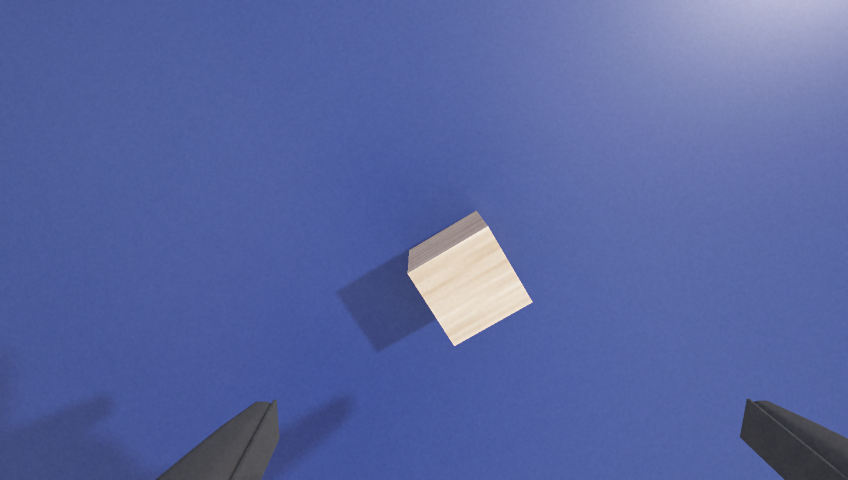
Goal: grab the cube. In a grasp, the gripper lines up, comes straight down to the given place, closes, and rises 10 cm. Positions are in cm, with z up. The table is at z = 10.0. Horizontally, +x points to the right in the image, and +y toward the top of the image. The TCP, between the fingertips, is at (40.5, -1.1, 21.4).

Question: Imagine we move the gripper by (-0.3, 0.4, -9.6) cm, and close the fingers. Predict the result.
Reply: It's held firmly, and lifts cleanly.
